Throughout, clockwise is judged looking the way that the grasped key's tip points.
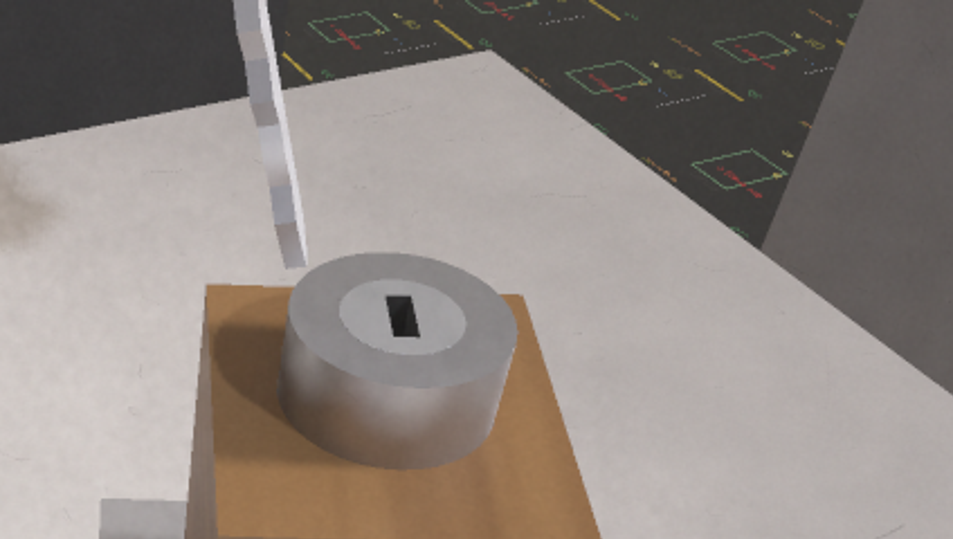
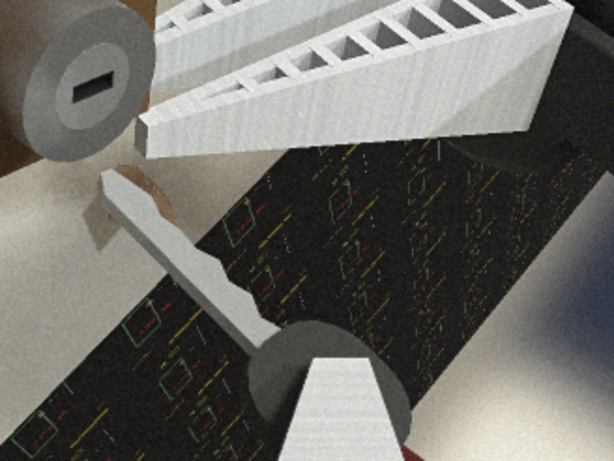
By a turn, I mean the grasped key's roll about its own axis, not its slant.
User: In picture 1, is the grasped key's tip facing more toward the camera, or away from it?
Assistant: Away
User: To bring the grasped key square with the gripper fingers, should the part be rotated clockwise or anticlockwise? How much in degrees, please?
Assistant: Anticlockwise, 5°
